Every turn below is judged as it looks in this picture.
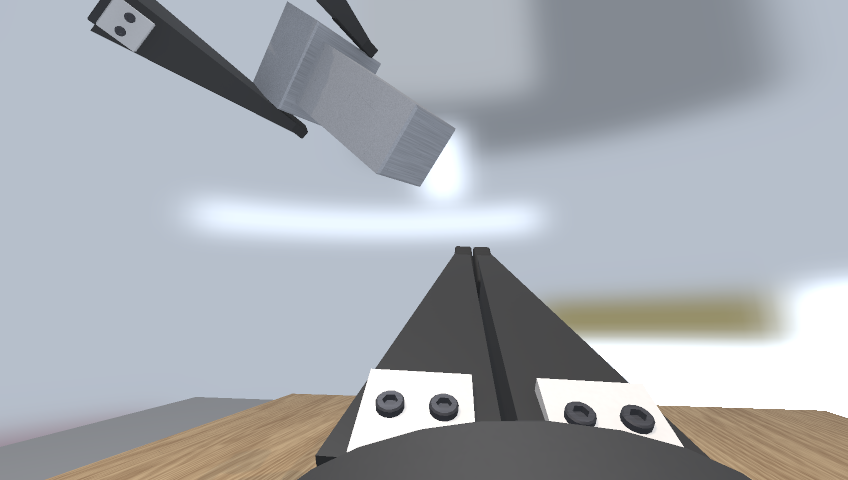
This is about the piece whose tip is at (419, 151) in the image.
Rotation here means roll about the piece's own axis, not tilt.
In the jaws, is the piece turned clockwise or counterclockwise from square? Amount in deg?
13° counterclockwise
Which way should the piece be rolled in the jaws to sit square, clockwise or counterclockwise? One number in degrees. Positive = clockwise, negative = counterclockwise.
13
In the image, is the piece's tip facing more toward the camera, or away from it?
Toward
